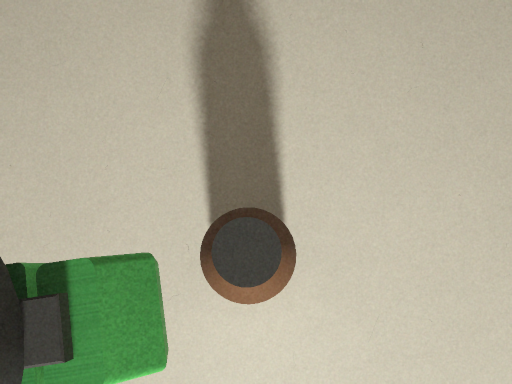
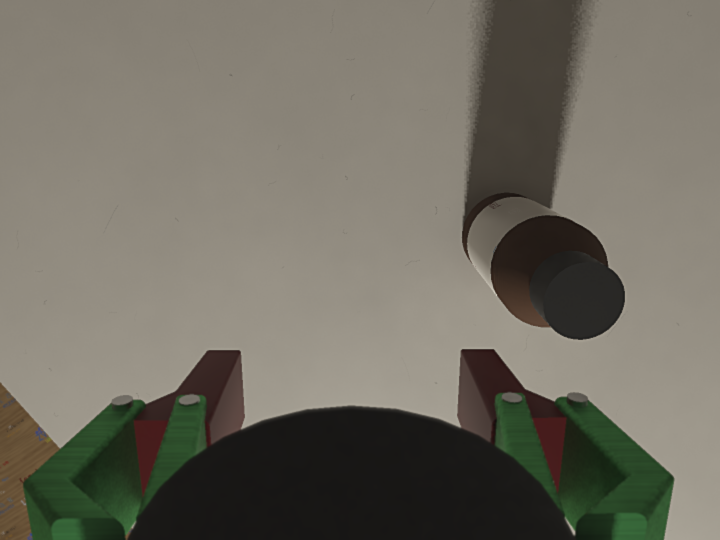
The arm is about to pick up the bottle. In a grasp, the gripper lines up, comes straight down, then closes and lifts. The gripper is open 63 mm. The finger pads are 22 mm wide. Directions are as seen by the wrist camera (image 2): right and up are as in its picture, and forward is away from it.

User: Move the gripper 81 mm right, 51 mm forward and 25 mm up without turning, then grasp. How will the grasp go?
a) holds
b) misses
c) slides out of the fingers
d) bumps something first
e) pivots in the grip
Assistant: a

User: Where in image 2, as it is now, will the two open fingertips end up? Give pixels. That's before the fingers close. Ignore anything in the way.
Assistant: (484, 293) and (649, 293)
